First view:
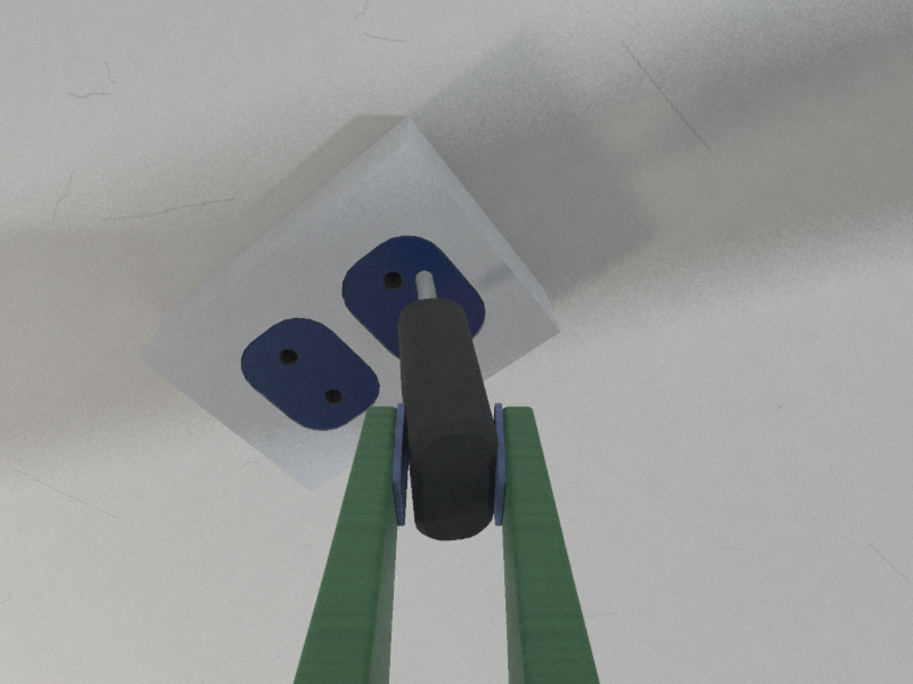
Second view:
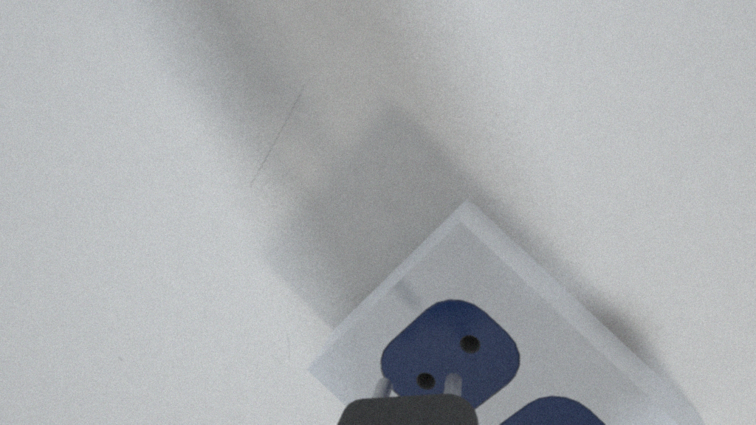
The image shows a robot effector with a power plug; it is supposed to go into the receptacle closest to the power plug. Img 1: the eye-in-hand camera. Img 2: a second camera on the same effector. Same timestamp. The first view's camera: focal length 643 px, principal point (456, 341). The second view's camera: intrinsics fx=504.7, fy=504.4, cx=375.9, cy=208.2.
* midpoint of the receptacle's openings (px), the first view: (415, 304)
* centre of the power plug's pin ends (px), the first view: (424, 308)
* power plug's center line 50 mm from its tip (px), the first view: (448, 445)
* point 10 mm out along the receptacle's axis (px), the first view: (415, 322)
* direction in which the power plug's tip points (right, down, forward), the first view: [-0.13, -0.58, 0.80]
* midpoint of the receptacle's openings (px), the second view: (447, 363)
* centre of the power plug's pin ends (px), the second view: (419, 381)
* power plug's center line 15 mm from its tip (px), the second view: (411, 413)
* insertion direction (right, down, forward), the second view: [0.25, -0.26, 0.93]
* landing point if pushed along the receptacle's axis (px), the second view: (426, 355)
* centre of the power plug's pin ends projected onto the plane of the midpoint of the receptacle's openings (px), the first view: (424, 285)
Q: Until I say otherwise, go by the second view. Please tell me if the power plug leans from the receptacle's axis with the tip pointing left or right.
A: left
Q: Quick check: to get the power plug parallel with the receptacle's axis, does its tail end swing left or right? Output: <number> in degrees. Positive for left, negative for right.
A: +2
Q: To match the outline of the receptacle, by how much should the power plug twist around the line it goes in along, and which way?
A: Anticlockwise, 37°.
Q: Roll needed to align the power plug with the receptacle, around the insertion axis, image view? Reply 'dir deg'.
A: ccw 37
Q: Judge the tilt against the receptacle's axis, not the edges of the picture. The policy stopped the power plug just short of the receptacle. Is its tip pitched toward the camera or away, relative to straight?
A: Its tip is pitched away from the camera.
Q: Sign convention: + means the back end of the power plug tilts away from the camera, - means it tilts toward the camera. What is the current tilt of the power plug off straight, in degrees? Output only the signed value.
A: -5
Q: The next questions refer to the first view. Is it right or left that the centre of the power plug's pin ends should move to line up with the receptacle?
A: left
